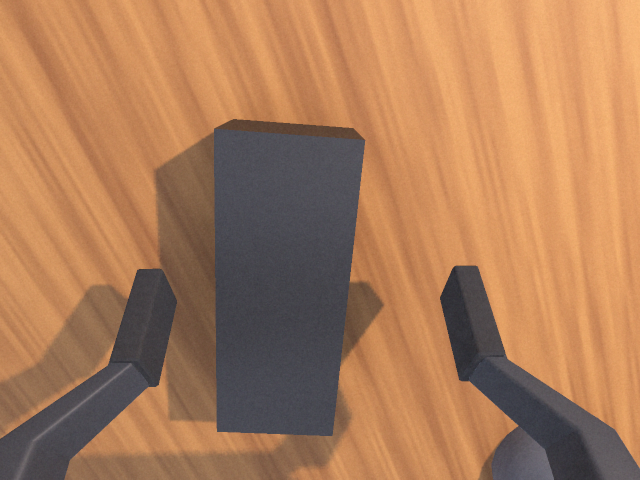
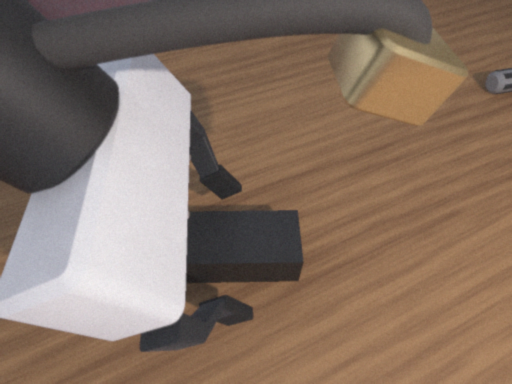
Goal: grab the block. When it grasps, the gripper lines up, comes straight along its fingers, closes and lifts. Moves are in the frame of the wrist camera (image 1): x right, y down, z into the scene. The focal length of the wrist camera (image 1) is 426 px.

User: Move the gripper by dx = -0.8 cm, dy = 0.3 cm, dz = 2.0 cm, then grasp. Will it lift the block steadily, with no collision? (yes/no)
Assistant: yes

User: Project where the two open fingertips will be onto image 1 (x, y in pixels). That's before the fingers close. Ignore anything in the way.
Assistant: [168, 287] and [404, 284]

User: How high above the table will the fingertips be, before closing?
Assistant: 1.1 cm

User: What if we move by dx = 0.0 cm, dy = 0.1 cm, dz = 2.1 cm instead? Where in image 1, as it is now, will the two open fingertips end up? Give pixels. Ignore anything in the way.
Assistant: [192, 282] and [427, 279]
